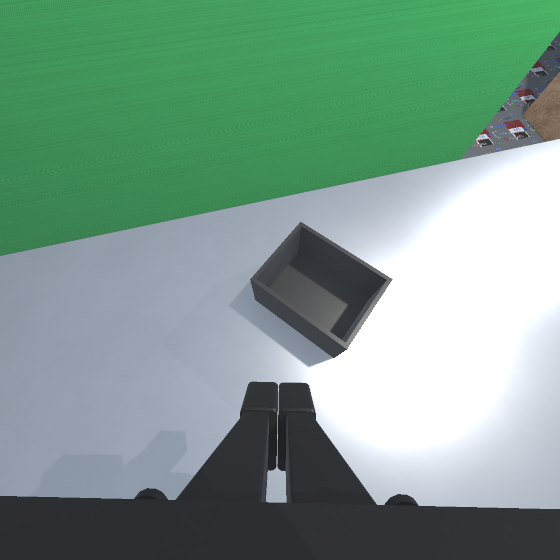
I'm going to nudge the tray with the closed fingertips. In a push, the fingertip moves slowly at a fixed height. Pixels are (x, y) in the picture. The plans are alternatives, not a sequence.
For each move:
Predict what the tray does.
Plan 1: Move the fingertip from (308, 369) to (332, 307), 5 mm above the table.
It slides, and turns counterclockwise by about 35° (seen from above).
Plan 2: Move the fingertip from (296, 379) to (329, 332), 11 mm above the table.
It slides, and turns counterclockwise by about 20° (seen from above).
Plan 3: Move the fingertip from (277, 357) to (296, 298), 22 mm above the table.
It slides, and turns clockwise by about 15° (seen from above).
